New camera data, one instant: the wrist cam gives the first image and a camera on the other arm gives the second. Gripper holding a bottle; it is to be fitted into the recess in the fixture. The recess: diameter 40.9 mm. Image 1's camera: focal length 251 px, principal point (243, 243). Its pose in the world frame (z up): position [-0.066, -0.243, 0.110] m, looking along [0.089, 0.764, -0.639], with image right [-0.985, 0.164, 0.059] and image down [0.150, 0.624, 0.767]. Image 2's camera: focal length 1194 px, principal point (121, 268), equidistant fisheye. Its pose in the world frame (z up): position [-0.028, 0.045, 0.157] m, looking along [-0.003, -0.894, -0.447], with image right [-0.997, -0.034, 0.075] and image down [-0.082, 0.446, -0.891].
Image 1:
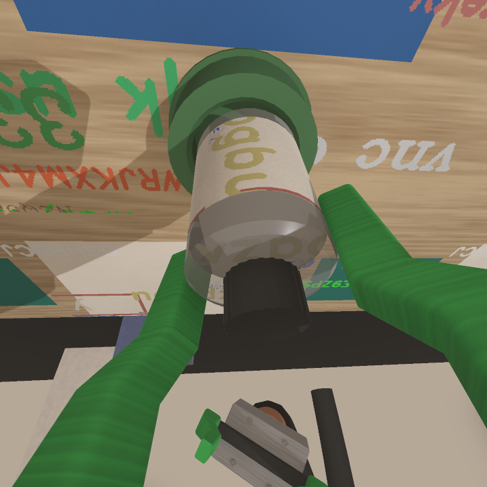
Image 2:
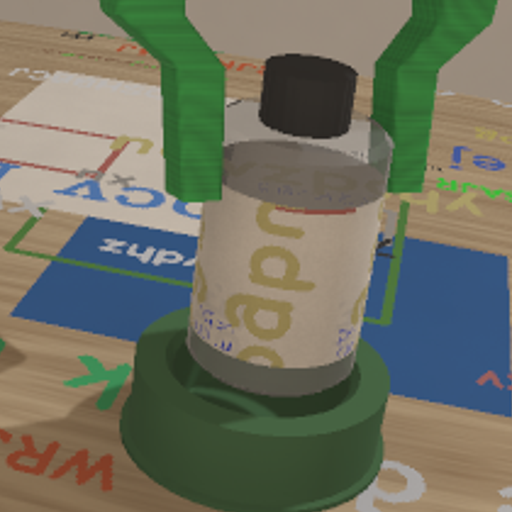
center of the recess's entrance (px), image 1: (243, 158)
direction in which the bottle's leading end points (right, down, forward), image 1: [-0.06, -0.77, 0.64]
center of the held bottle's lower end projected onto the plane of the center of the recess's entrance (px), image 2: (268, 361)
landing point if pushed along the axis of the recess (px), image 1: (246, 155)
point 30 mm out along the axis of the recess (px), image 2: (281, 243)
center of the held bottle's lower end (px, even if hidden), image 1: (246, 157)
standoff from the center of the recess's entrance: 1.5 mm
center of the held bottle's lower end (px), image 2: (269, 355)
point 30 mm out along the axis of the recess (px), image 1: (249, 209)
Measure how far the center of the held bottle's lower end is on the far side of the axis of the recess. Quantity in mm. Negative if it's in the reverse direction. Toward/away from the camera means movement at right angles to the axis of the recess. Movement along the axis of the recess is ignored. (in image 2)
+1.2
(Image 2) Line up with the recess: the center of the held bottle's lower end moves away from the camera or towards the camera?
towards
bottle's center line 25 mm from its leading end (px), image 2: (284, 257)
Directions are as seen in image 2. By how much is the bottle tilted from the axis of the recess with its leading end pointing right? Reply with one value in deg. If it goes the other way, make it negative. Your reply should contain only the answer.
0
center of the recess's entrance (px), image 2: (263, 362)
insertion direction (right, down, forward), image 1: [-0.06, -0.77, 0.64]
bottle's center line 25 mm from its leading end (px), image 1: (251, 198)
